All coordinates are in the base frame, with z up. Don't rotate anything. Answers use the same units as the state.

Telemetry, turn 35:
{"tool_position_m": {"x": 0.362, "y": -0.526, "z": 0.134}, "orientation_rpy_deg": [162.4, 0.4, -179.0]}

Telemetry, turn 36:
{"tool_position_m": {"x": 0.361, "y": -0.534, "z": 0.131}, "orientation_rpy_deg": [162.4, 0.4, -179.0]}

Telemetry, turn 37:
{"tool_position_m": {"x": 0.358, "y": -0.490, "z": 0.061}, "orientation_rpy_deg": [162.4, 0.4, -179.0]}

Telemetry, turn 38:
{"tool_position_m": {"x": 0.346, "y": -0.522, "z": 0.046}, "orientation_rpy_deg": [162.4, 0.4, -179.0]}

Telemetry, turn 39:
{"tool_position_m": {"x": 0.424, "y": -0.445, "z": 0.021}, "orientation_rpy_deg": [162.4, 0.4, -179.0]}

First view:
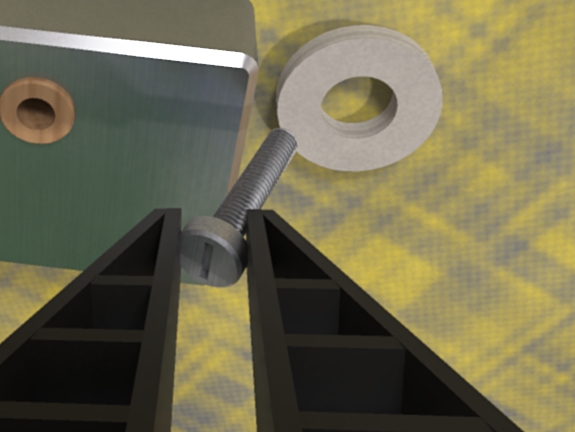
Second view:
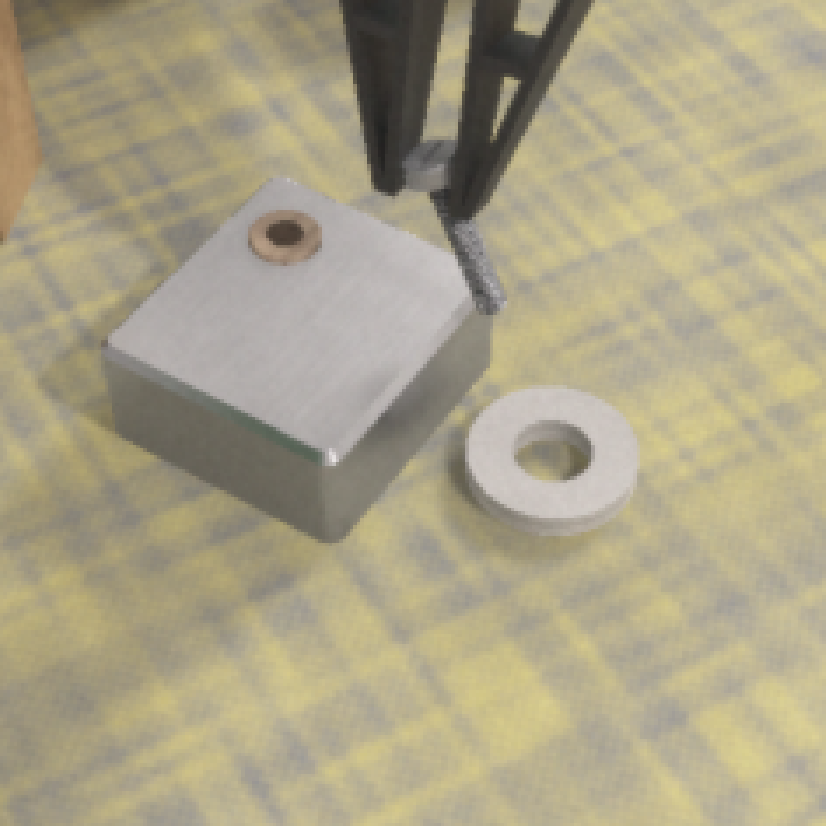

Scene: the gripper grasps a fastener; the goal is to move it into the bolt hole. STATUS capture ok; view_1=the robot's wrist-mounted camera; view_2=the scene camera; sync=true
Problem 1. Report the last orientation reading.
[162.4, 0.4, -179.0]

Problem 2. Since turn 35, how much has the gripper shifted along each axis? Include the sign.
{"x": 0.062, "y": 0.081, "z": -0.113}

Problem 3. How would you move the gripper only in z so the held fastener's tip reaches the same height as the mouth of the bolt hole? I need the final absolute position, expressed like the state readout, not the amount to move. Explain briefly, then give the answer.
Now at {"x": 0.424, "y": -0.445, "z": 0.021}
Move by {"x": 0.000, "y": 0.000, "z": -0.003}
x: 0.424 + 0.000 = 0.424
y: -0.445 + 0.000 = -0.445
z: 0.021 - 0.003 = 0.018
Answer: {"x": 0.424, "y": -0.445, "z": 0.018}
